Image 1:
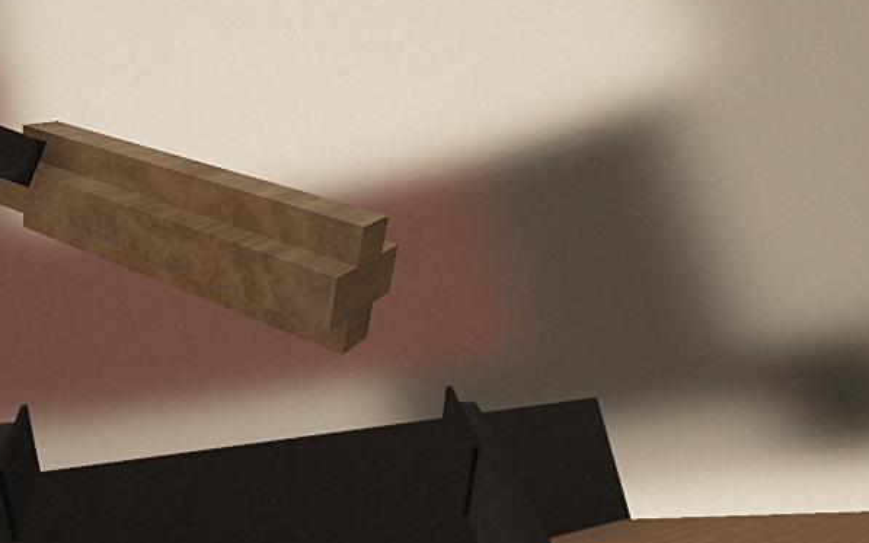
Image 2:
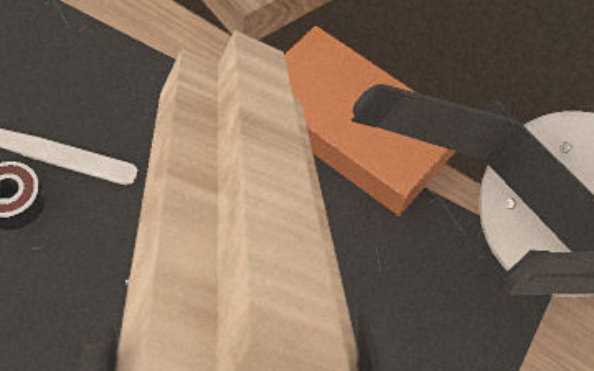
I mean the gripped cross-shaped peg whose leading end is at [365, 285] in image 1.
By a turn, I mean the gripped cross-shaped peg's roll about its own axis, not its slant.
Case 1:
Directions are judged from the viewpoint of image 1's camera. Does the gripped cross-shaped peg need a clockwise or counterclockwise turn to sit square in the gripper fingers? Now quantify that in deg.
27° clockwise
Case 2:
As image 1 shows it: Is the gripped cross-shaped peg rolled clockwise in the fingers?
No
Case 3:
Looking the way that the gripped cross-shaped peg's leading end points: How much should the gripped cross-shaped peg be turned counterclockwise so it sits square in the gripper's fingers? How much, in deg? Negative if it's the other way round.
27
